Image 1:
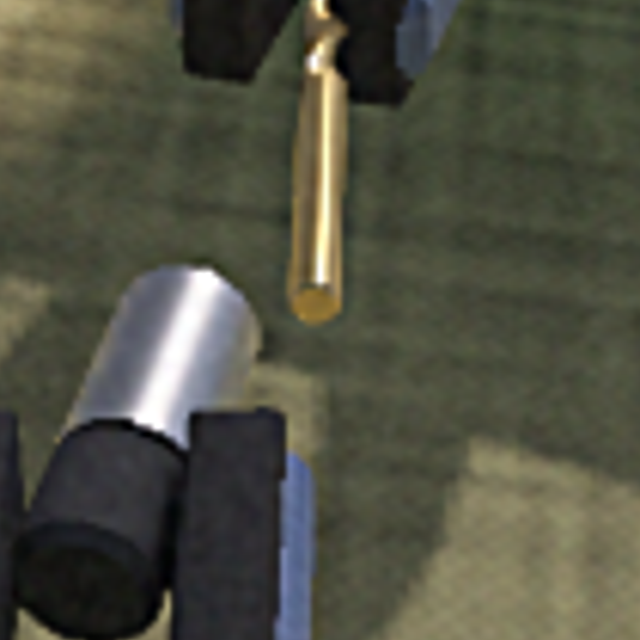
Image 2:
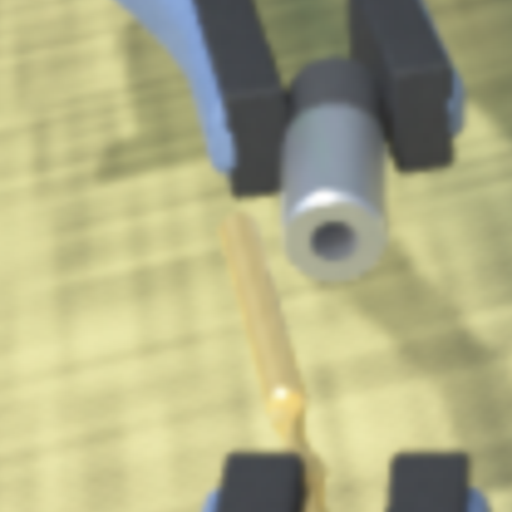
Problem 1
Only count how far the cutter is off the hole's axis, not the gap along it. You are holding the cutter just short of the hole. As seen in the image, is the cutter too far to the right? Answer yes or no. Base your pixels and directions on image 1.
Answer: Yes
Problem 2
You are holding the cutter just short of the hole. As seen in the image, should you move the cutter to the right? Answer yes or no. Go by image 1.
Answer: No
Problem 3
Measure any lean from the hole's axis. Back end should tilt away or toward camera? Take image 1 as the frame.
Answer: toward
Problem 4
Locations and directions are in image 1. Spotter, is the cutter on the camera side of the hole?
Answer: Yes
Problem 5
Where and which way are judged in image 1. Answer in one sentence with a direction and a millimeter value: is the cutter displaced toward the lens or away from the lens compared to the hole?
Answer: It is displaced 4.5 mm toward the lens.
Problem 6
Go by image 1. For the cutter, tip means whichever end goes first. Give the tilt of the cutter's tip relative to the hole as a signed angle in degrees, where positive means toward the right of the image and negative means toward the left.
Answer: +10°
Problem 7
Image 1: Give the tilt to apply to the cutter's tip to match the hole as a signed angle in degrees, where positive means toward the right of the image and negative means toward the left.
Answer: -10°
